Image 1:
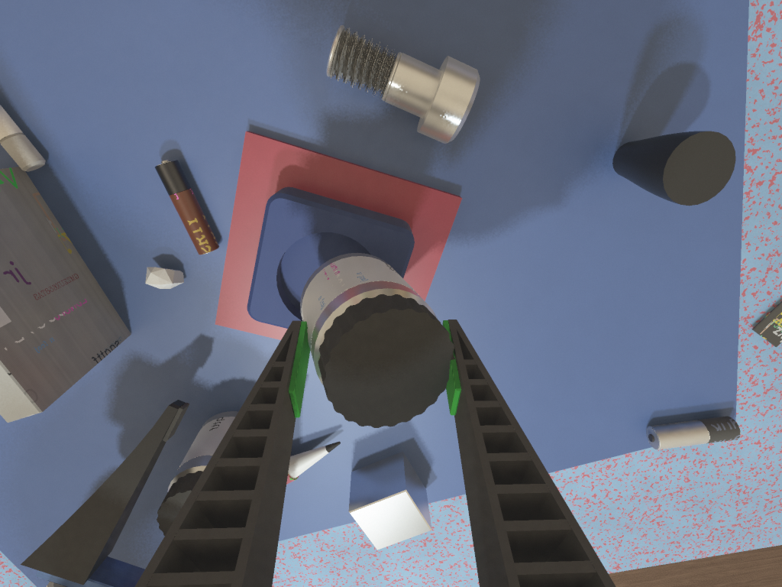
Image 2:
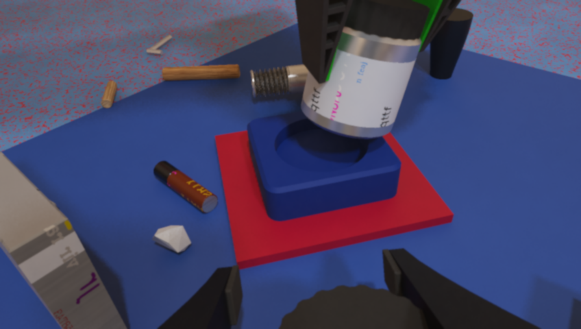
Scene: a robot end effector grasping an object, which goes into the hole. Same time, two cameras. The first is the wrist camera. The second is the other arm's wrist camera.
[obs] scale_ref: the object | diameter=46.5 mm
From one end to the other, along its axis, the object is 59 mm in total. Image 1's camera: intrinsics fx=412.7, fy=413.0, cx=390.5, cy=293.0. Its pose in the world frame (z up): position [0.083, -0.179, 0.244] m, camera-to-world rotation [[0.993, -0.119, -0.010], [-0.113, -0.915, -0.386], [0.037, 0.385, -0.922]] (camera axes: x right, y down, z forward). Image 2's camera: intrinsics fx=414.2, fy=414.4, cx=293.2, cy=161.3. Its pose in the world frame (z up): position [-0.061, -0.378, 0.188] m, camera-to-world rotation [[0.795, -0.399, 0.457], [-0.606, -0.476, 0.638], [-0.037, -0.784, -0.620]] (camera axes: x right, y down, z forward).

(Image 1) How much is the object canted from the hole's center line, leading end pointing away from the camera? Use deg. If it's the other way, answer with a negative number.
4
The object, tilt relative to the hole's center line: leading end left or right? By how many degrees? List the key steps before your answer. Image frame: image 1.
Leading end at (352, 301)
50 mm back along its center line: (384, 358)
If it were straight, that would be at (345, 362)
The difference has a component of 38.0 px right
At about 2.96 px/mm, that's 38.0 / 2.96 = 12.8 mm
Its rear end leans asin(12.8 / 50) = 15° that way, so its leading end points left
So: left, 15 degrees
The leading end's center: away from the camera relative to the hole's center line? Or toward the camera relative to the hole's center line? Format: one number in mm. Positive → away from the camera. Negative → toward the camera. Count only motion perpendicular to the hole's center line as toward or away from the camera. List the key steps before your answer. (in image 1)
Image 1: leading end at (352, 301), hole at (328, 282)
Image 2: leading end at (345, 118), hole at (321, 142)
Let g be the gap along the axis, d the offset away from image 1's camera, and s the offset to the right in image 1
s ≈ 12.4 mm
In image 1 it looks 5.3 mm out along the axis: 0.37 g + 0.92 d - 0.08 s = 5.3
In image 2 it looks 11.9 mm out along the axis: 0.81 g - 0.54 d + 0.21 s = 11.9
Solving: g = 12.6 mm, d = 1.8 mm
So: 1.8
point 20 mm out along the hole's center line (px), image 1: (323, 299)
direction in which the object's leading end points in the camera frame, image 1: [-0.30, -0.36, 0.88]
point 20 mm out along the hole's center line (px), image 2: (321, 108)
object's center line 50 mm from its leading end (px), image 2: (373, 16)
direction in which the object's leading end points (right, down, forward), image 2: [-0.19, 0.85, 0.49]
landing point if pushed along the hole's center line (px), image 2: (344, 139)
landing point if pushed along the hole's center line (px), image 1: (353, 291)
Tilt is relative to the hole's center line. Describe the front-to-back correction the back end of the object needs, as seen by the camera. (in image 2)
Leaning toward the camera
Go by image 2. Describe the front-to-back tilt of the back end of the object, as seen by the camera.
Leaning away from the camera
